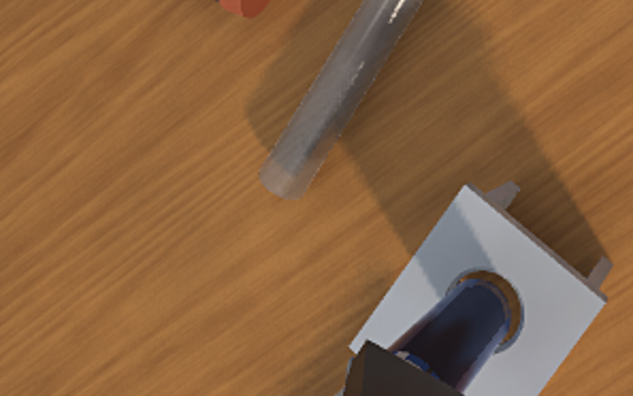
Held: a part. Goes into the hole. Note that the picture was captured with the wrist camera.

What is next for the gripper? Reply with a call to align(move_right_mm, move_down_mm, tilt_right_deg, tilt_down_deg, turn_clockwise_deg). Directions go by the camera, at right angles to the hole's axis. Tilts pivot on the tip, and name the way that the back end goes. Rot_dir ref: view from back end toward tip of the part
align(0.3, 0.2, -1, -1, 0)
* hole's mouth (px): (483, 310)
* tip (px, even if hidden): (479, 312)
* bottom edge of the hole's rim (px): (483, 349)
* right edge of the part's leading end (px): (508, 314)
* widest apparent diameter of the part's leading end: 64 px
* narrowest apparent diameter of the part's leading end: 57 px
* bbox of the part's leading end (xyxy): [449, 280, 508, 344]
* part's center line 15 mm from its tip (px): (457, 336)
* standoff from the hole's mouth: 0.0021 m
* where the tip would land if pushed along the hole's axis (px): (482, 309)
